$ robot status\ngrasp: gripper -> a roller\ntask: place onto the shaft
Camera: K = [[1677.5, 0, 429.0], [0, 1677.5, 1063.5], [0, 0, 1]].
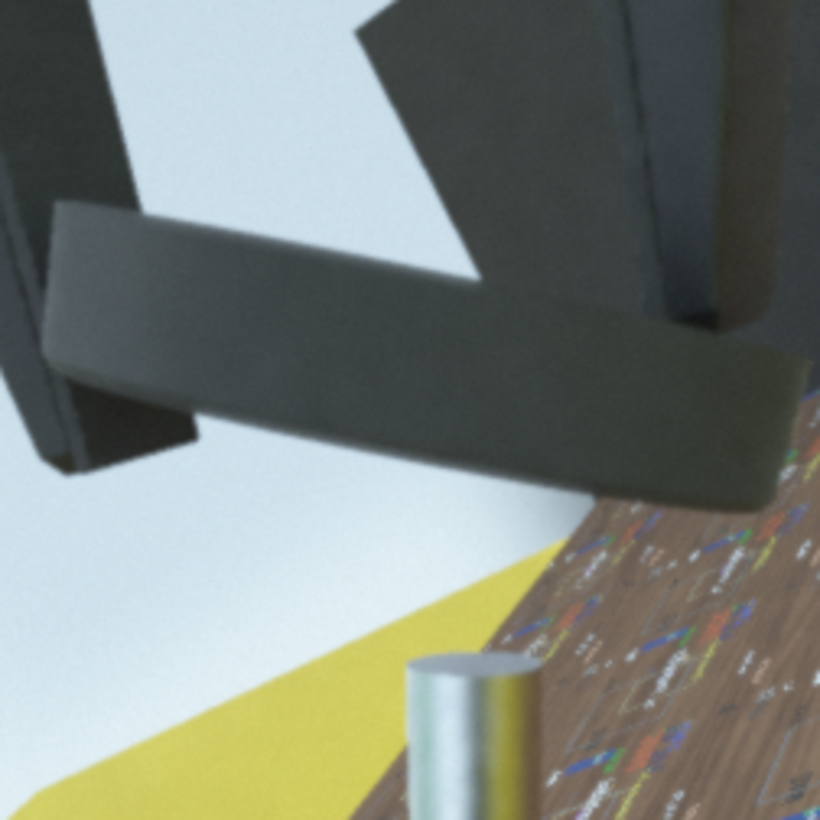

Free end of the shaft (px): (474, 663)
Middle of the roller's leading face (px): (413, 437)
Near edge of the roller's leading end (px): (406, 462)
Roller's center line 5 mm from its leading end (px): (427, 354)
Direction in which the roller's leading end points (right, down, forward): [-0.19, 0.90, 0.39]
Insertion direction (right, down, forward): [0.02, 0.92, 0.40]
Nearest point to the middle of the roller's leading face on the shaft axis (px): (472, 435)
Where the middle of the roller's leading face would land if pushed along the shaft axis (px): (417, 666)
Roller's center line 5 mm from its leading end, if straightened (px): (411, 352)
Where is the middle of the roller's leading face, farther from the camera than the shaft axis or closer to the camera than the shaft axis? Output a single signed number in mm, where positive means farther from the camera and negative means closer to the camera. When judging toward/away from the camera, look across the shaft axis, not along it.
-0.8
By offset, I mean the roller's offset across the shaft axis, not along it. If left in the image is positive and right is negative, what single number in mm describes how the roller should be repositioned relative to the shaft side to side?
-3.8 mm
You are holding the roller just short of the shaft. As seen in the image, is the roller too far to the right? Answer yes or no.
No
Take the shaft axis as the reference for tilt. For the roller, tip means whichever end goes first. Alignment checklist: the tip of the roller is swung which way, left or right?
left
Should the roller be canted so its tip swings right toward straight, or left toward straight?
Right
